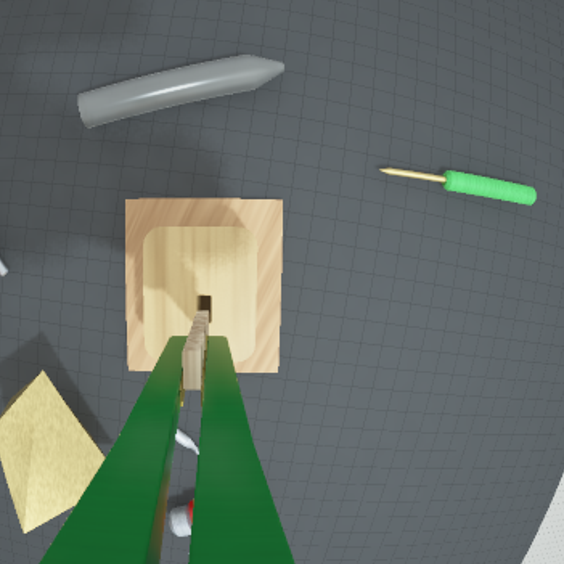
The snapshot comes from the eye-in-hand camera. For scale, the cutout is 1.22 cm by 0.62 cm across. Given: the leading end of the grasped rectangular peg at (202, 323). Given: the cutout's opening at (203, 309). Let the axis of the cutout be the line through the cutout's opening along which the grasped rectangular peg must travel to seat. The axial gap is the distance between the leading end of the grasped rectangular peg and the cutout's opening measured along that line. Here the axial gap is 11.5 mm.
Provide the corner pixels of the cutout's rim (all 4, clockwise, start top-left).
(196, 295), (211, 295), (210, 323), (196, 323)
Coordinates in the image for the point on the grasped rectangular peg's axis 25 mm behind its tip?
(199, 338)
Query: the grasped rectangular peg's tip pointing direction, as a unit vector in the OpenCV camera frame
[0.00, -0.14, 0.99]
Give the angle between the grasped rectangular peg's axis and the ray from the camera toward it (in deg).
12
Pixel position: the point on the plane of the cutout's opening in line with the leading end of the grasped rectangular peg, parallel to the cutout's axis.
(204, 318)
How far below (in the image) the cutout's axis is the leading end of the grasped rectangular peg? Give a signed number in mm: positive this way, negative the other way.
4
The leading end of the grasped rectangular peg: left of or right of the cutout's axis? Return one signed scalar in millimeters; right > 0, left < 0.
0
